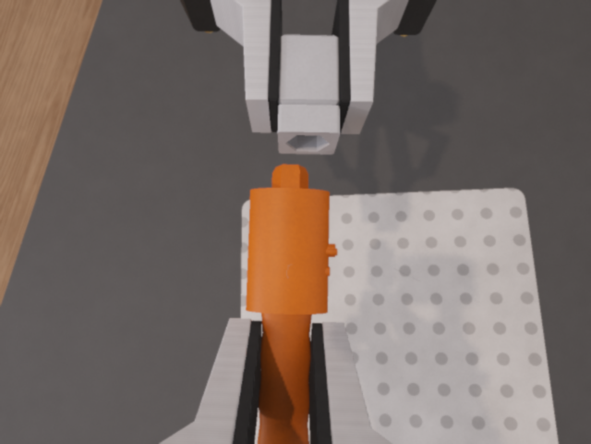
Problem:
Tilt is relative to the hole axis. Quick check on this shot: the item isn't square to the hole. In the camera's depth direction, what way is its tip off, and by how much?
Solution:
Toward the camera, 7°
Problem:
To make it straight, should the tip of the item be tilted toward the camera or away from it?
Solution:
The tip should be tilted 7° away from the camera.
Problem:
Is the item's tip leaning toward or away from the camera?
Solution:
It's leaning toward the camera.
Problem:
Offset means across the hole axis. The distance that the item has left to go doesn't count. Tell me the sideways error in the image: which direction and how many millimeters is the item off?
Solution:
Left, 4.0 mm
